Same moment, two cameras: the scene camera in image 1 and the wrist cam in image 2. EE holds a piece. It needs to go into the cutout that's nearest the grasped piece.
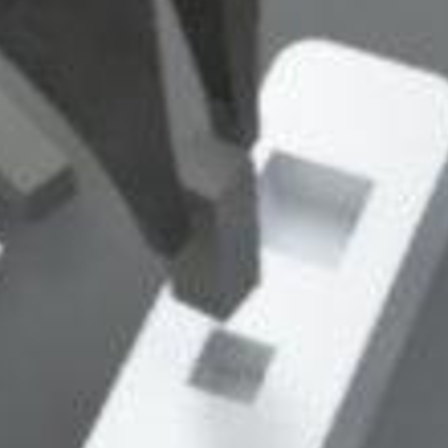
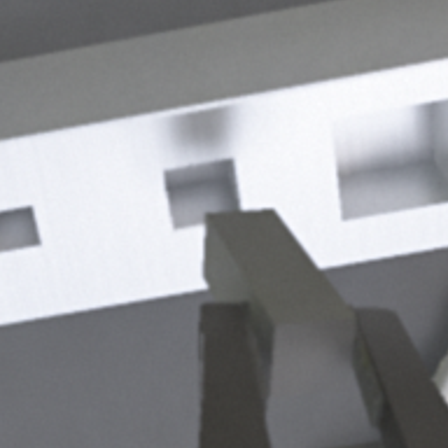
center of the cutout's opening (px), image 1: (231, 364)
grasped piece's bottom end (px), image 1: (216, 290)
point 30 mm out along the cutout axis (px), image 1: (221, 279)
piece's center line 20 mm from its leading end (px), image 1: (210, 214)
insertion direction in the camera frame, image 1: [0.02, 0.64, 0.77]
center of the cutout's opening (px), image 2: (203, 195)
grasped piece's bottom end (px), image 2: (237, 241)
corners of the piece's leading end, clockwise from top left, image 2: (204, 212), (274, 207), (269, 270), (201, 276)
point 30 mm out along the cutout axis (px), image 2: (232, 297)
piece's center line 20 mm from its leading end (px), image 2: (280, 308)
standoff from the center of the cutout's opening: 19.6 mm
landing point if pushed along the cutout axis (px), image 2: (218, 179)
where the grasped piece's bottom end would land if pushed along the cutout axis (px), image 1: (223, 345)

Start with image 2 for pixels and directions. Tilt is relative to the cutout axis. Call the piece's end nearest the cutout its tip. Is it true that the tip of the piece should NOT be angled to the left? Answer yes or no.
yes

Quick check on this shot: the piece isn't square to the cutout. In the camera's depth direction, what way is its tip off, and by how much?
Away from the camera, 2°

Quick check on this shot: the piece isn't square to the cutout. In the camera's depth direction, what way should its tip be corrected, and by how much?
Toward the camera, 2°

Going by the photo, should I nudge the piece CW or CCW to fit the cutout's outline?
Nudge it 11° CCW.

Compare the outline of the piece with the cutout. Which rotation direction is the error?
Clockwise

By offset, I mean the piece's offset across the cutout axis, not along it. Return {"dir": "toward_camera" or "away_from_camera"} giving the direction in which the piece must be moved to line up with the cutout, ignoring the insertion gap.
{"dir": "away_from_camera"}

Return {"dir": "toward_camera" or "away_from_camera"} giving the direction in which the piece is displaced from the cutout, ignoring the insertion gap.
{"dir": "toward_camera"}
